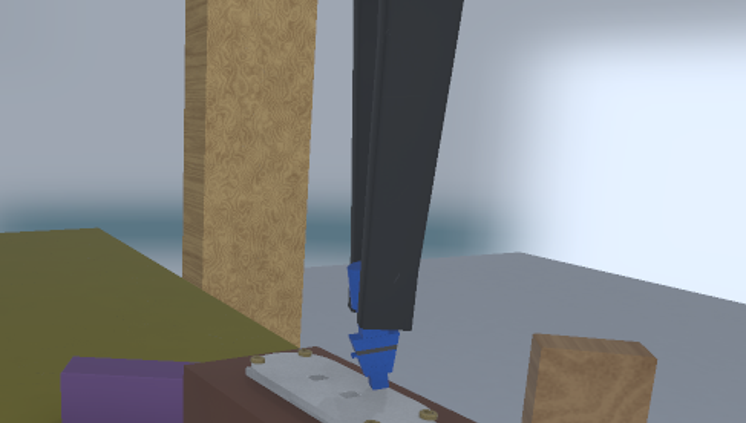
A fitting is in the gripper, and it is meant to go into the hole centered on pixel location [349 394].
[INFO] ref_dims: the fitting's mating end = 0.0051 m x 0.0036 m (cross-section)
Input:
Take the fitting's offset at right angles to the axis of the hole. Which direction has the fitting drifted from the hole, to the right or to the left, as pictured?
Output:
It has drifted to the right.
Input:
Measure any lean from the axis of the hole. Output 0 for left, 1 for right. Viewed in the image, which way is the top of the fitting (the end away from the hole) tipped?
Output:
0
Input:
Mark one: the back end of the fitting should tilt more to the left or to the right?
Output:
right
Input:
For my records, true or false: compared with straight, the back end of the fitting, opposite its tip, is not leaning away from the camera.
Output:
True
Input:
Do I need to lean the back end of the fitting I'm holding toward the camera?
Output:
No.
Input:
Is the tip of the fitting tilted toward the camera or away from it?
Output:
away
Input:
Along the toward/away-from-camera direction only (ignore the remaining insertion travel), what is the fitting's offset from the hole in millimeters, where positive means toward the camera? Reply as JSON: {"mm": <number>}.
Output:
{"mm": -7.5}
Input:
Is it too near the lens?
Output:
No
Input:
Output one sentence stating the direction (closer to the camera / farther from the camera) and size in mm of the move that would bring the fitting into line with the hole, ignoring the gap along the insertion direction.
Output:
Move it 7.5 mm closer to the camera.
